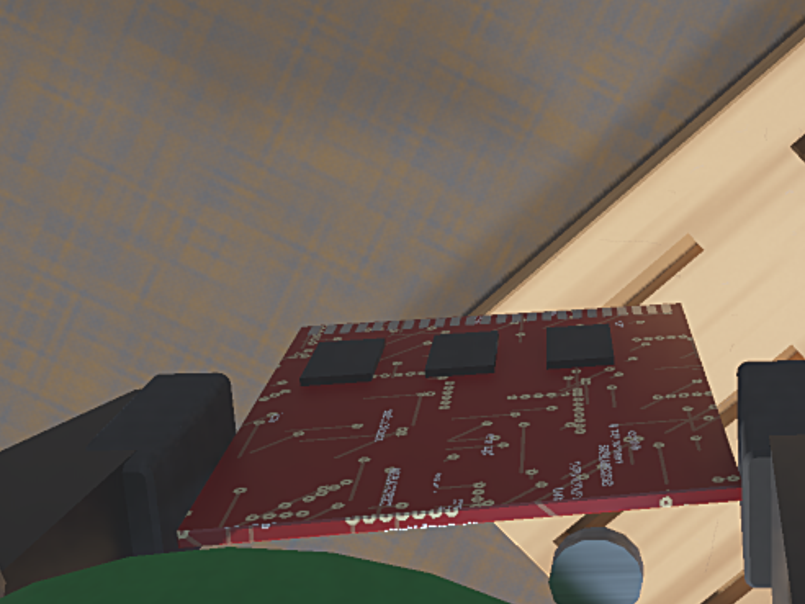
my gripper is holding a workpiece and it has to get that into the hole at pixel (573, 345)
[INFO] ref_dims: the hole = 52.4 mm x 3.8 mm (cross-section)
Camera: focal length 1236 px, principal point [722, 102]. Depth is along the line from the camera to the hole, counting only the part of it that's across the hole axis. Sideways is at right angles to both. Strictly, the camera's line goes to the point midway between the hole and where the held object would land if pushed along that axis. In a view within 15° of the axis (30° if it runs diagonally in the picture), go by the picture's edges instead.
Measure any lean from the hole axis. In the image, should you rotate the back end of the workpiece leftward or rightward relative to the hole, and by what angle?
Leftward, 6°

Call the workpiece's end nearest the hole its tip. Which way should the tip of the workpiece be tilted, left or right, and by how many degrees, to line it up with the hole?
Right, 6 degrees

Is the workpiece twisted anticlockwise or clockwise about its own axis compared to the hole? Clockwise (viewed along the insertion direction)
clockwise

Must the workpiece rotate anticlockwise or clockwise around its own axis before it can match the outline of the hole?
anticlockwise

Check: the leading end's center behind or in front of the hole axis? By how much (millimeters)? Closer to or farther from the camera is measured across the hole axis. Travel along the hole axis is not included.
12.4 mm in front

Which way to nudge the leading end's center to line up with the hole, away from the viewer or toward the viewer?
away

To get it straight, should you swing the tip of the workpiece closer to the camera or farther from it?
closer

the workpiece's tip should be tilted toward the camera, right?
yes

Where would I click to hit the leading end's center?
[495, 319]

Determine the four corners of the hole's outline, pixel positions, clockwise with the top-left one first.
[447, 438], [688, 232], [704, 250], [463, 454]

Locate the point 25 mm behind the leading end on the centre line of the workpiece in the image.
[486, 388]

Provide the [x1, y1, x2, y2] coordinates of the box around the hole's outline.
[447, 232, 704, 454]

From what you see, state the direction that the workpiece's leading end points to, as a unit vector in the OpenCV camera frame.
[-0.14, -0.14, 0.98]

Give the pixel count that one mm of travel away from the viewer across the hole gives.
5.9

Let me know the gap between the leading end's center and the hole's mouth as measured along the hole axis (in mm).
28.4

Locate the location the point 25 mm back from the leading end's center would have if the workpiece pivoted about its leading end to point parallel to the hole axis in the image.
[457, 401]

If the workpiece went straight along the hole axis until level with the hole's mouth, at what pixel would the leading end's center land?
[527, 251]
